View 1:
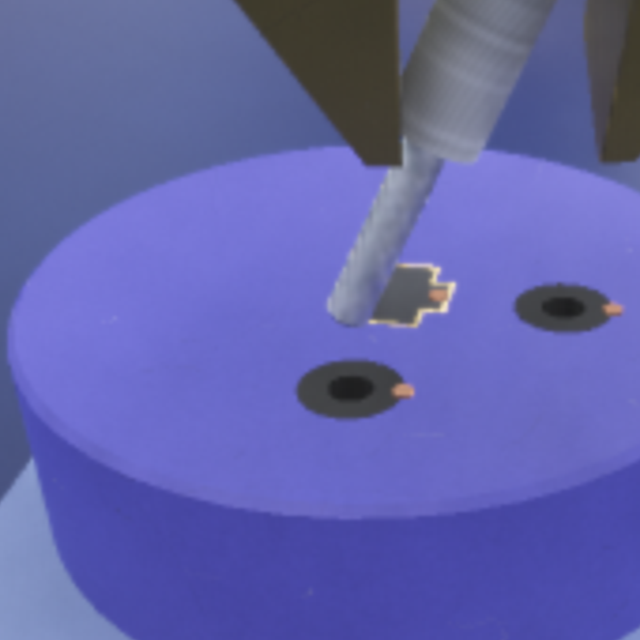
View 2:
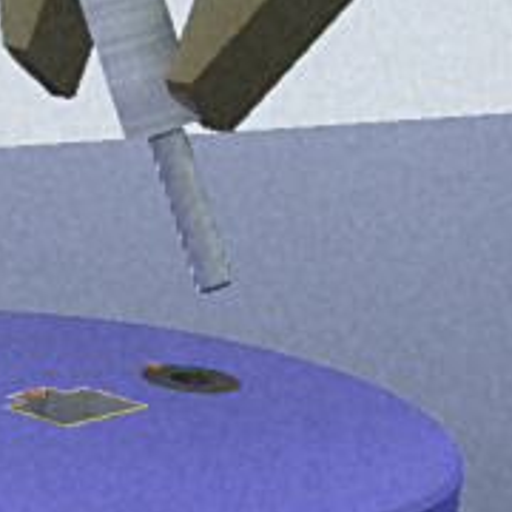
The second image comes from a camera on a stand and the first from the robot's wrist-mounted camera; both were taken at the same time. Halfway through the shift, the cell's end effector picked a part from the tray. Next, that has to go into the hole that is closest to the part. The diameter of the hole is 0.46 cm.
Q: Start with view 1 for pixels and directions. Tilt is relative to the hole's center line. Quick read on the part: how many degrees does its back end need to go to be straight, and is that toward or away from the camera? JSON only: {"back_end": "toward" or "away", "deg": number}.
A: {"back_end": "toward", "deg": 2}

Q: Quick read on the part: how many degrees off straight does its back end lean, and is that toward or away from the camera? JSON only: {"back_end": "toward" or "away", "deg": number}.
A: {"back_end": "away", "deg": 2}

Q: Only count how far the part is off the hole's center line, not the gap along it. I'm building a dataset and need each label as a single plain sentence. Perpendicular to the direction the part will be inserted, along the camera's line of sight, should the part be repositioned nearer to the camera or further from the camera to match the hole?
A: It should be repositioned further from the camera.

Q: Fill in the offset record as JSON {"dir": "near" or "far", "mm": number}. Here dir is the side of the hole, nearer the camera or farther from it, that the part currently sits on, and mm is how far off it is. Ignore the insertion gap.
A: {"dir": "near", "mm": 3.3}

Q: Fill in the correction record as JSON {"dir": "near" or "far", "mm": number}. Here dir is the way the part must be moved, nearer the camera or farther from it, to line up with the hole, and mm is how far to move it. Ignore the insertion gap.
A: {"dir": "far", "mm": 3.3}

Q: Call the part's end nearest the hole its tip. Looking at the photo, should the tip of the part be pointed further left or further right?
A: It should be pointed further right.
